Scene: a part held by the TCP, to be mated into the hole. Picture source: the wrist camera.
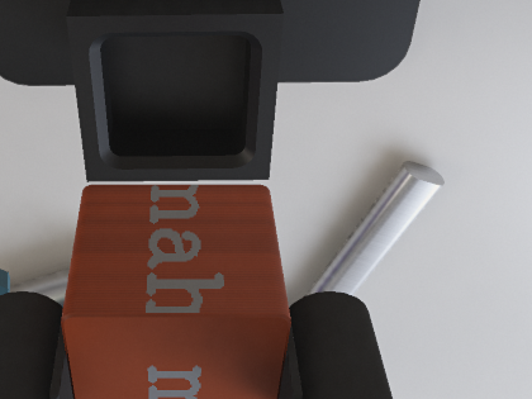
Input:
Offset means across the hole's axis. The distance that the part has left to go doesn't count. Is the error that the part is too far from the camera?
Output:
No

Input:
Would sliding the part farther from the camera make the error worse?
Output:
No

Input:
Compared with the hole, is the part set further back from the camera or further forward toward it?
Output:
Further forward
